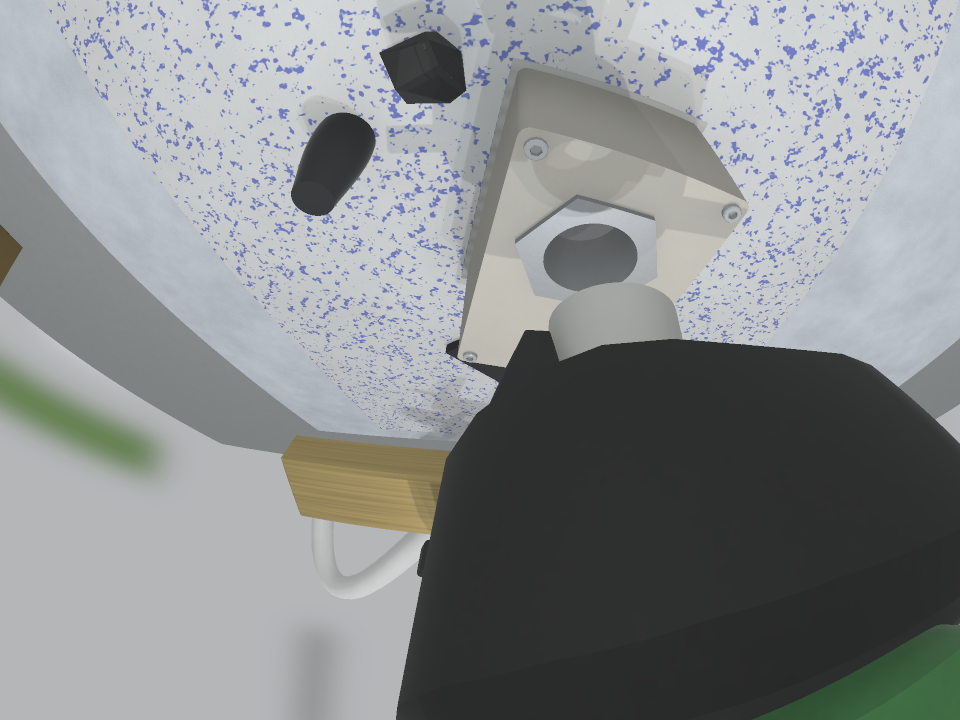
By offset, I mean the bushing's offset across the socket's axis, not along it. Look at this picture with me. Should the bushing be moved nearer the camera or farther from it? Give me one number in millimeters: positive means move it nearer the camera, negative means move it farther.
-17.0 mm

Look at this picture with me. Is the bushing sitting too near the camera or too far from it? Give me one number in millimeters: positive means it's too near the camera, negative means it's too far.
+17.0 mm

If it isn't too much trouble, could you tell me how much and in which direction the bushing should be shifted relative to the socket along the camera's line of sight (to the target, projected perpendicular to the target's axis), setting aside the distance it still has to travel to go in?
17.0 mm away from the camera

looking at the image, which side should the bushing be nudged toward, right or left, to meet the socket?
left

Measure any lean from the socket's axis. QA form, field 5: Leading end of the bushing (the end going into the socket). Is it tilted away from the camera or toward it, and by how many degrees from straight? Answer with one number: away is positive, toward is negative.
-2°
